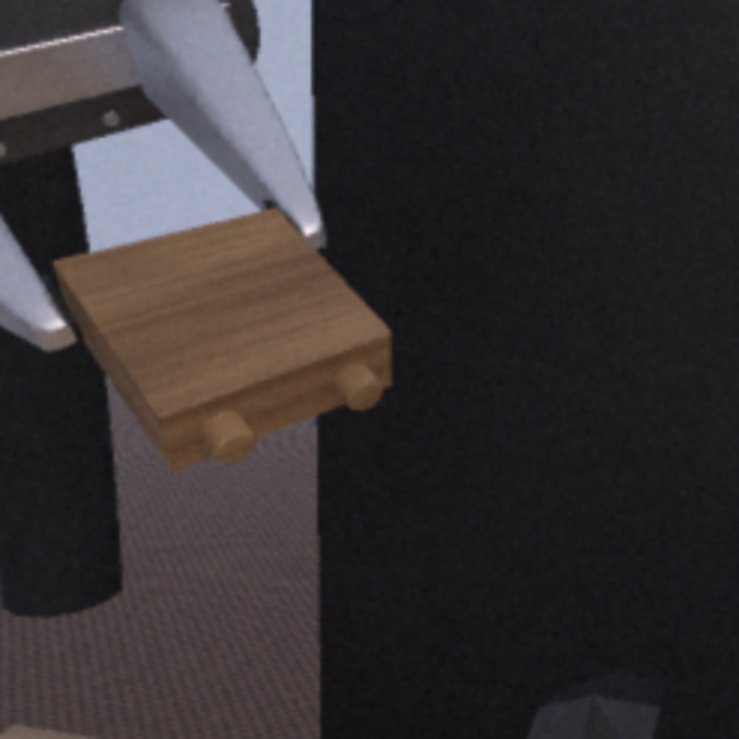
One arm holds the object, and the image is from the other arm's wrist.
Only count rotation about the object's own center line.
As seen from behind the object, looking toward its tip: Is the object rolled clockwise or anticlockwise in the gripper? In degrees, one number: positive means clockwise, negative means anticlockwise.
-7
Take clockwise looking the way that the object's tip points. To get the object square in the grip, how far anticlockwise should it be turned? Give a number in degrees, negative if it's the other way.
-7
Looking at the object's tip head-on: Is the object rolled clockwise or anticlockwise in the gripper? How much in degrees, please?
7° clockwise
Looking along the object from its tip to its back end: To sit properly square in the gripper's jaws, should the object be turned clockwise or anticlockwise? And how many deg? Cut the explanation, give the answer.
7° anticlockwise
